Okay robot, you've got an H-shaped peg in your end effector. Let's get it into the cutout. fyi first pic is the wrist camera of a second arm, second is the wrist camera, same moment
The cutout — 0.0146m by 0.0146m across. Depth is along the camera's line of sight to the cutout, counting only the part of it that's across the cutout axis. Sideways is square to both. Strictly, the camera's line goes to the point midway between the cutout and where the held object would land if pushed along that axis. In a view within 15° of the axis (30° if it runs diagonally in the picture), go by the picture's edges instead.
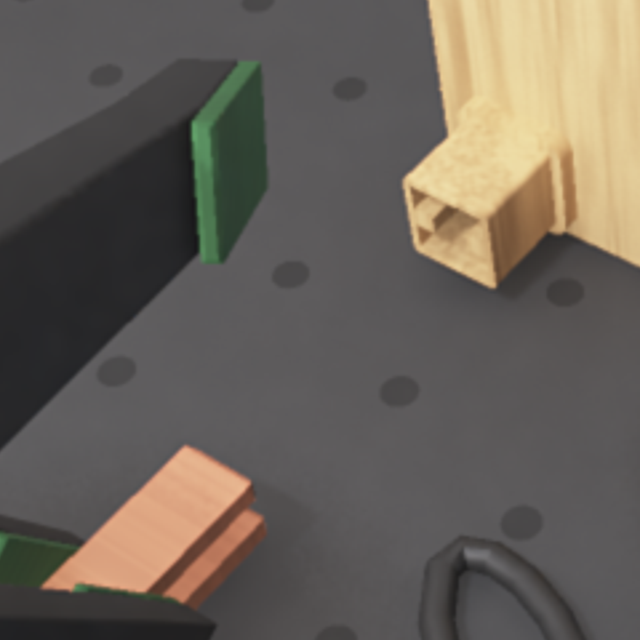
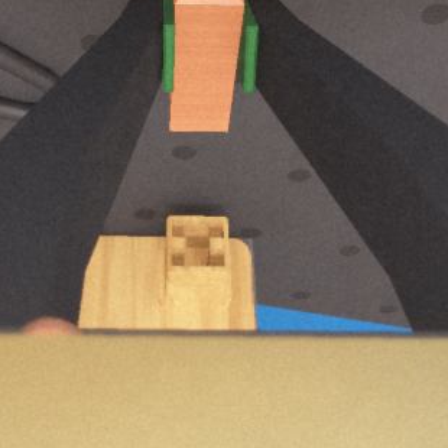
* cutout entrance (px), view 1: (449, 233)
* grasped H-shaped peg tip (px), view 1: (230, 486)
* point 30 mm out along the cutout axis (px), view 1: (332, 350)
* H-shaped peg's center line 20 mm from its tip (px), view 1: (137, 581)
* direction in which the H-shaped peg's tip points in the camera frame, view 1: [0.56, -0.65, 0.52]
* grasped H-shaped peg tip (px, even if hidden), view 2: (197, 111)
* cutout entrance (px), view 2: (197, 243)
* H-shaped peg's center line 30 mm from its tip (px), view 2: (205, 19)
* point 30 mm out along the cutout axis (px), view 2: (203, 184)
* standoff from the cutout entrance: 57.7 mm
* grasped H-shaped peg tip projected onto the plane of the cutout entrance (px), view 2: (187, 236)
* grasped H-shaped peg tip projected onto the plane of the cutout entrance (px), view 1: (465, 249)

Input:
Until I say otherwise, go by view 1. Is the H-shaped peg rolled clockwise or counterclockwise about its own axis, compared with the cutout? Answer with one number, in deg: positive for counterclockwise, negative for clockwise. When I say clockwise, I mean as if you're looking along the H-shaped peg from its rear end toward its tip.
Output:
0

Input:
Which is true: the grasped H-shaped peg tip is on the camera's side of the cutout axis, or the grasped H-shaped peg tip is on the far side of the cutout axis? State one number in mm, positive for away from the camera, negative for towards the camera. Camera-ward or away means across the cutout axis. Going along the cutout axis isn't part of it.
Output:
0.1

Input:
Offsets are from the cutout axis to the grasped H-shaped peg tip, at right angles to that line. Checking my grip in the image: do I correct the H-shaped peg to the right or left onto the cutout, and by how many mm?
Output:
Left, 3.5 mm

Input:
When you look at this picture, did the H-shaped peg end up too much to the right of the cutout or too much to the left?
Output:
right
